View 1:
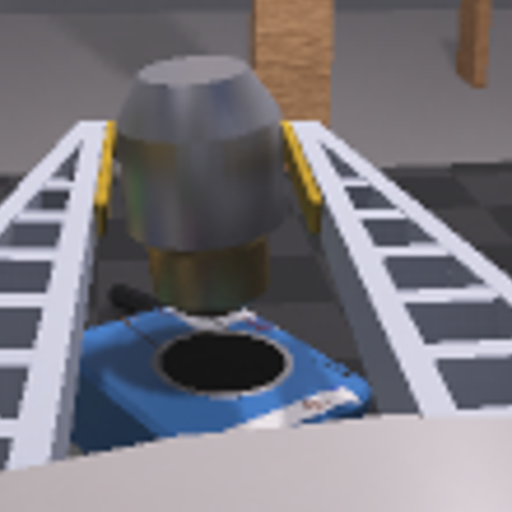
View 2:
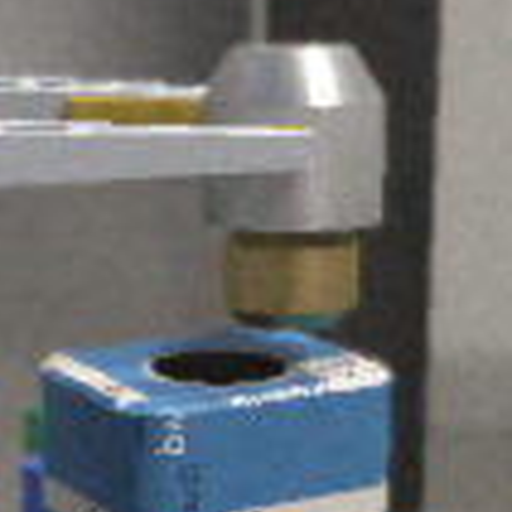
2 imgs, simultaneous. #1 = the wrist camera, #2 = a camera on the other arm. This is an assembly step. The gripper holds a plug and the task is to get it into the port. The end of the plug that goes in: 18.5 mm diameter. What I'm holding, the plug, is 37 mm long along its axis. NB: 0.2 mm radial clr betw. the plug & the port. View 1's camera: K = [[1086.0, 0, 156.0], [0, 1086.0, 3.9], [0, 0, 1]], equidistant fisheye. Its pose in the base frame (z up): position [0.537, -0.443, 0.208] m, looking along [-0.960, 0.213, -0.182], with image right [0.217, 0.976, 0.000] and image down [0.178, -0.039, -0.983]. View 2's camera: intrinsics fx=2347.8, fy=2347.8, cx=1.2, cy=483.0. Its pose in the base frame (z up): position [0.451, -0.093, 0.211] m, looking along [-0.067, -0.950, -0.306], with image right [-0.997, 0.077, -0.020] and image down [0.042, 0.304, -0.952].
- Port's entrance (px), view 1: [222, 361]
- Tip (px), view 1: [212, 298]
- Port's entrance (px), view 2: [219, 367]
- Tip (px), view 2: [289, 323]
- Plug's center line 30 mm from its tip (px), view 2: [290, 101]
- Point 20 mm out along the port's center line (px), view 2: [220, 224]
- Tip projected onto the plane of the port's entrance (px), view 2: [288, 366]
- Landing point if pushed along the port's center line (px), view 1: [211, 332]
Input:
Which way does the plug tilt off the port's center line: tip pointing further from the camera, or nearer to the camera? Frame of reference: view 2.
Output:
Nearer
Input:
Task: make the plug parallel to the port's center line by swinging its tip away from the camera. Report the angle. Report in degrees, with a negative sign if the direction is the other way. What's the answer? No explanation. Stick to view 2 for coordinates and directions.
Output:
5
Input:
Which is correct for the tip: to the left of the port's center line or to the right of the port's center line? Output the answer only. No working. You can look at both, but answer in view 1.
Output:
Left
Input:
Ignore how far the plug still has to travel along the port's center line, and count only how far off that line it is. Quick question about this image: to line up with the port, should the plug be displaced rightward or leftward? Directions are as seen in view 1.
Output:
It should be displaced rightward.
